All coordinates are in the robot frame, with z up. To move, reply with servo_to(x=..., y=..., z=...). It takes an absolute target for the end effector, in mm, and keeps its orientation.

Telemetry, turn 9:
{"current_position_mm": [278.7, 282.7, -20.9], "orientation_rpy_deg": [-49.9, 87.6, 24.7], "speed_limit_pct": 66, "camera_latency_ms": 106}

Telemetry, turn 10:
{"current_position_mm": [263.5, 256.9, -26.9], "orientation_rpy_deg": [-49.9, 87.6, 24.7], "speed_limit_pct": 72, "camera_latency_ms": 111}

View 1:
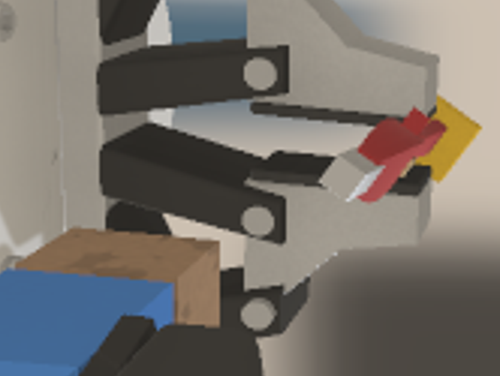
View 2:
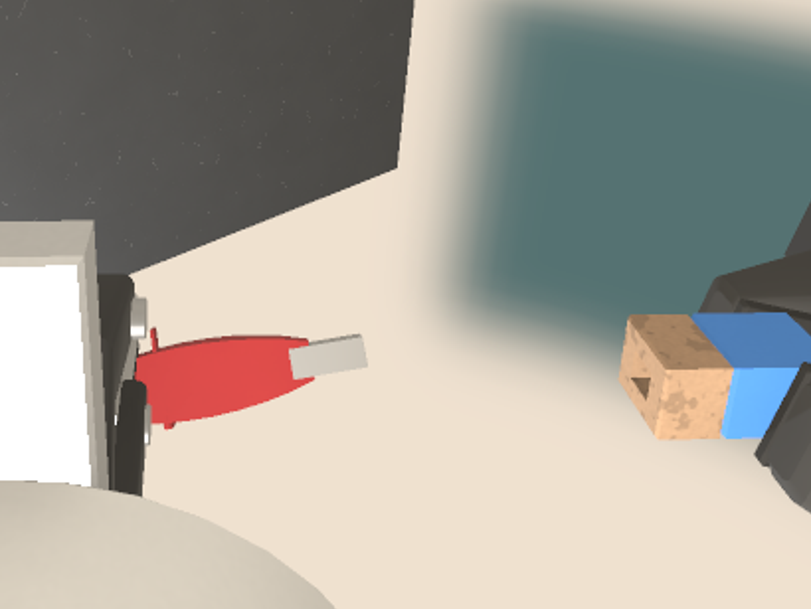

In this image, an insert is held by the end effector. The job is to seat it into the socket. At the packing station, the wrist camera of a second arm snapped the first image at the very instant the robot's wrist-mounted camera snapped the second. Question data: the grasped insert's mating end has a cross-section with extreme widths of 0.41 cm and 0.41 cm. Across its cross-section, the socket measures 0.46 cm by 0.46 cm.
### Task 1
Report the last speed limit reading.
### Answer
72%
